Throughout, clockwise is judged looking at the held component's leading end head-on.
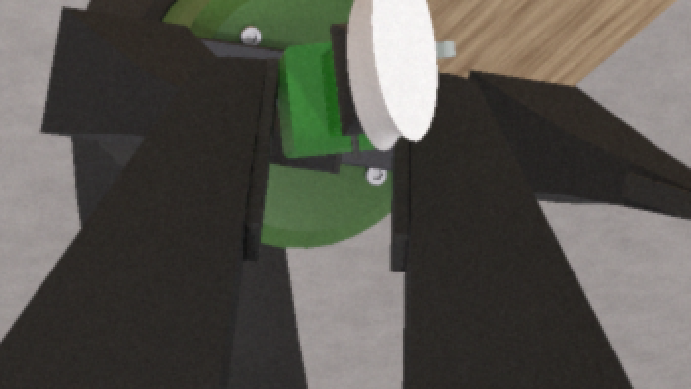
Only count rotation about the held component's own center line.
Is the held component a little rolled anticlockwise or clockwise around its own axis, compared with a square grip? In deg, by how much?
Clockwise, 10 degrees
